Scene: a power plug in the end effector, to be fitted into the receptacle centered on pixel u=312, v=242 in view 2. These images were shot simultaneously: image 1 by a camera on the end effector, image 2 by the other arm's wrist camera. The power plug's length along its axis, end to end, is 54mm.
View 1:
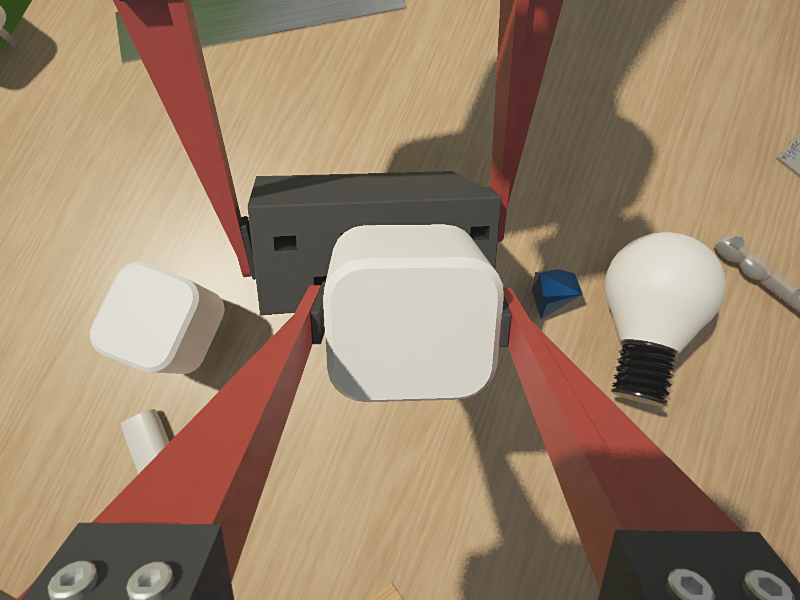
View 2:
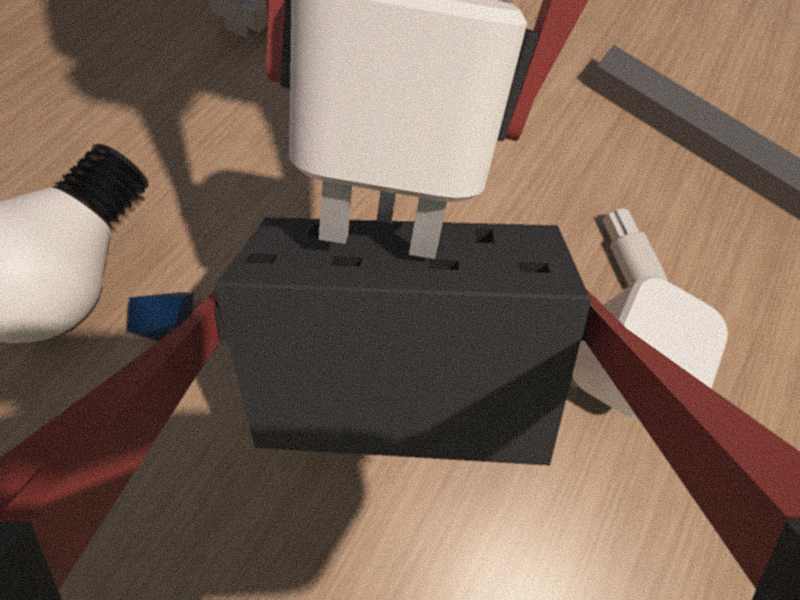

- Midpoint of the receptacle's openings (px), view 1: [449, 260]
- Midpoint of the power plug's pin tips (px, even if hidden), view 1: [400, 267]
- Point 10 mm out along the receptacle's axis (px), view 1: [457, 269]
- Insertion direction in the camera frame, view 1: [-0.21, -0.39, 0.90]
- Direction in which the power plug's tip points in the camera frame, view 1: [-0.06, -0.38, 0.92]
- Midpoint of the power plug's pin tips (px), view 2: [382, 229]
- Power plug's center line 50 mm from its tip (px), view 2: [412, 10]
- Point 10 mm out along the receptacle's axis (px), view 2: [308, 207]
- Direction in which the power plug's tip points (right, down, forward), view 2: [-0.14, 0.81, 0.57]
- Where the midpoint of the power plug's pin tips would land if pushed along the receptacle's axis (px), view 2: [382, 245]
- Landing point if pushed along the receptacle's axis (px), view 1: [398, 263]
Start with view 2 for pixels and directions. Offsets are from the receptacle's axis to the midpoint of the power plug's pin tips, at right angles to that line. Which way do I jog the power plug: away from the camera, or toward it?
away
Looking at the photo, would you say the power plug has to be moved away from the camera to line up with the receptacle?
Yes
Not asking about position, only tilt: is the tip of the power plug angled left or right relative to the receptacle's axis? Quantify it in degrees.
Left, 8°
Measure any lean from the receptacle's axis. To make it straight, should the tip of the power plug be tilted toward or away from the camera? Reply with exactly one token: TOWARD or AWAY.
TOWARD
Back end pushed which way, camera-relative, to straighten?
Away from the camera.
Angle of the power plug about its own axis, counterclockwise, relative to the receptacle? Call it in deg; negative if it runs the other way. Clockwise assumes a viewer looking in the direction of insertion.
0
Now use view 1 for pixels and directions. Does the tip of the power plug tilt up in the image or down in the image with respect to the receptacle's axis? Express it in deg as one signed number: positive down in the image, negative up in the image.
1
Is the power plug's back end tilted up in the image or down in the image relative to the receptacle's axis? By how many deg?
Up, 1°
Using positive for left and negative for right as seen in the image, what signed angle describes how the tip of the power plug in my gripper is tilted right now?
-9°
